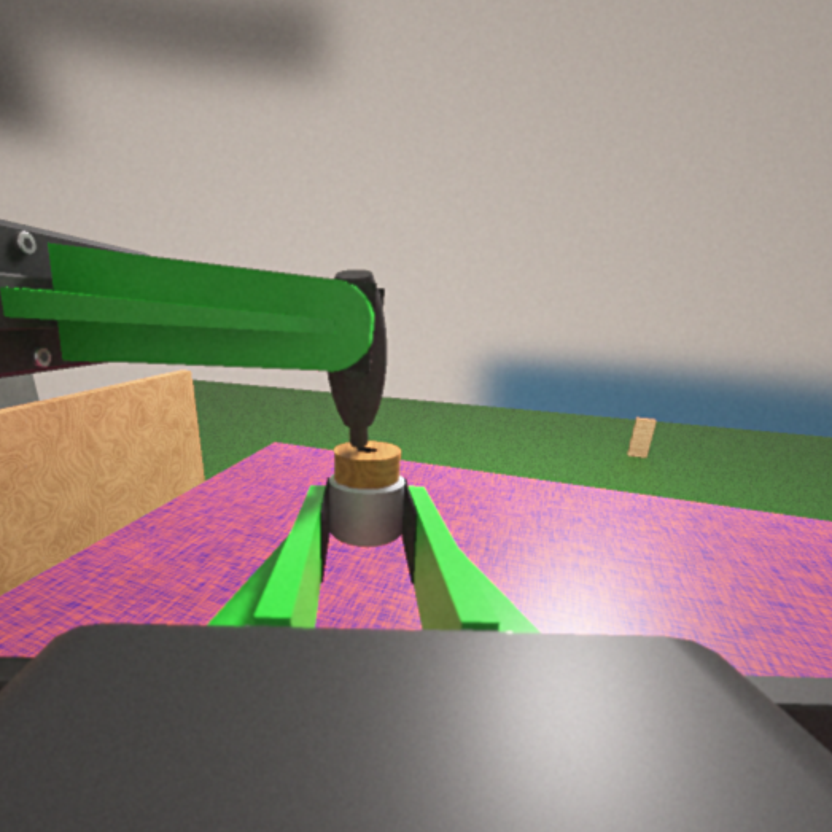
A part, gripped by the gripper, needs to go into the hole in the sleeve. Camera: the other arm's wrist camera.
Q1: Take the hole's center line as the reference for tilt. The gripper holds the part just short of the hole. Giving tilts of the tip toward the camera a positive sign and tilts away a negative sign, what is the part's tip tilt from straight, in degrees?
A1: -18°

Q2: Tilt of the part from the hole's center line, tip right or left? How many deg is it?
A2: 2 deg right

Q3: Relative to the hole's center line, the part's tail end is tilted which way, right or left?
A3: left

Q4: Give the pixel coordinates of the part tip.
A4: (358, 443)

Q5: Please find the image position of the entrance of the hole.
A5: (367, 450)

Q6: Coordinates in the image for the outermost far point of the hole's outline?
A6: (367, 447)

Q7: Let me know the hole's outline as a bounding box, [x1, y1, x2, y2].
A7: [356, 447, 377, 453]

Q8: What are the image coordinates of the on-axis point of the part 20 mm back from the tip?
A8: (357, 382)

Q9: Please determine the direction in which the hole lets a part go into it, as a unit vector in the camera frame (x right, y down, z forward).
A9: [0.00, 0.95, 0.32]

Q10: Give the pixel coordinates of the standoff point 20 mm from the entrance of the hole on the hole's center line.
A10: (368, 382)

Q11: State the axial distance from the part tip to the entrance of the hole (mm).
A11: 2

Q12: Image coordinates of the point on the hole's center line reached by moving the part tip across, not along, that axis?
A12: (367, 443)

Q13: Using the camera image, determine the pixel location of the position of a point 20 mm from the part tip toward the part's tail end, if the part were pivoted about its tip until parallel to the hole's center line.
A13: (359, 375)

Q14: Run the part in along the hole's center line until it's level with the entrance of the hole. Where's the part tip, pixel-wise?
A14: (358, 449)
